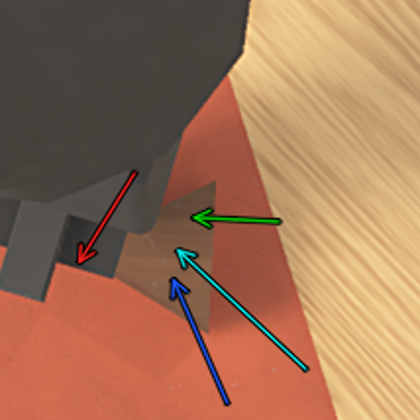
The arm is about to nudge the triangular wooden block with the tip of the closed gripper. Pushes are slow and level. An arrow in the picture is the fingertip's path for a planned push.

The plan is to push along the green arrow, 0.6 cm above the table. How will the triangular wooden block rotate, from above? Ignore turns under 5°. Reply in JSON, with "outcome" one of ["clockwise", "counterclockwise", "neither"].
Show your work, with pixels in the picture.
The push goes from [279, 221] to [194, 217].
In the picture, it goes mostly left.
The center of mass is at [168, 257].
The push's line passes above the center of mass.
Pushing left, above the center of mass, turns it counterclockwise.
Answer: {"outcome": "counterclockwise"}
